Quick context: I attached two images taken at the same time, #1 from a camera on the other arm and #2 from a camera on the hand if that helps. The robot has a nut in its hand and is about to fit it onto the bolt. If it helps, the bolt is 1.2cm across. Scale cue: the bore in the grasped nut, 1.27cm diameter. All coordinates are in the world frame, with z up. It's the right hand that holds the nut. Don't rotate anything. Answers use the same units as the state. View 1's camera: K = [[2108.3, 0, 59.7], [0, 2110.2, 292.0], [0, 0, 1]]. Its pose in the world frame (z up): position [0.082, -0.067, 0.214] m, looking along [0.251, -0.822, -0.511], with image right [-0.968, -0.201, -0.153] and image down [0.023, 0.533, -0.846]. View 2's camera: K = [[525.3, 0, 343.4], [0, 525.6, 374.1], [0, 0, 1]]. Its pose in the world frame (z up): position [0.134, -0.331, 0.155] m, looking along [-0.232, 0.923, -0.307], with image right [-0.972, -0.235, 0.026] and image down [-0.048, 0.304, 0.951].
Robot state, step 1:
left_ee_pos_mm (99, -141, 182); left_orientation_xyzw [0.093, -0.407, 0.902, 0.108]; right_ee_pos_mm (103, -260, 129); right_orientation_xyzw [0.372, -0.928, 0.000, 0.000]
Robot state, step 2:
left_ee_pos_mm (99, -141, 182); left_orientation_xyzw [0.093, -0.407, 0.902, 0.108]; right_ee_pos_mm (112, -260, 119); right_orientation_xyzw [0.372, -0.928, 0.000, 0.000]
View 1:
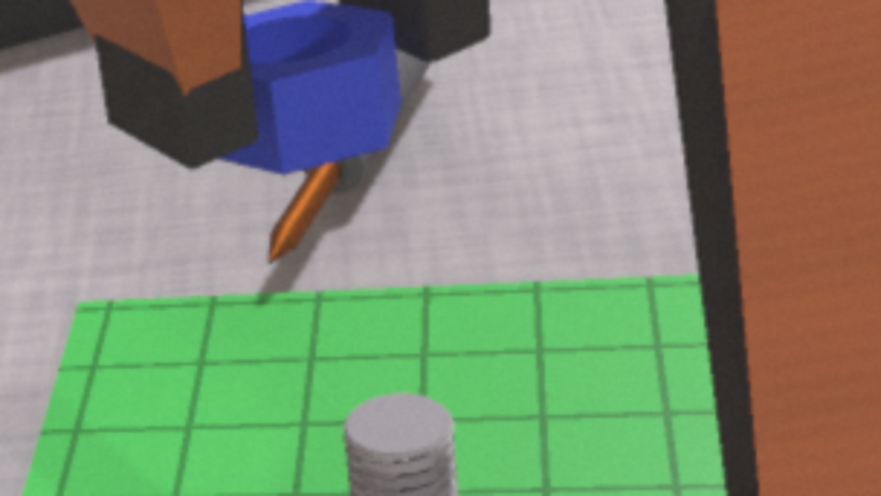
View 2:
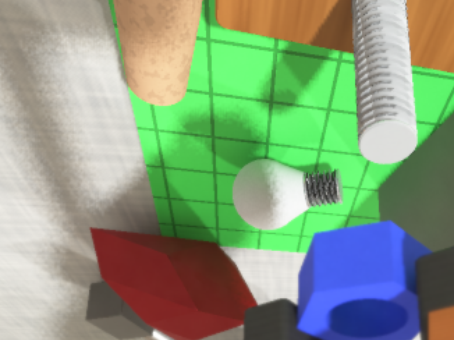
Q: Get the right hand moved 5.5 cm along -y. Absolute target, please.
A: (112, -315, 119)
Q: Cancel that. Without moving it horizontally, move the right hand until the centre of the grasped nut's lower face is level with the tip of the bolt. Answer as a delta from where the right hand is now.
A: (0, 0, -31)
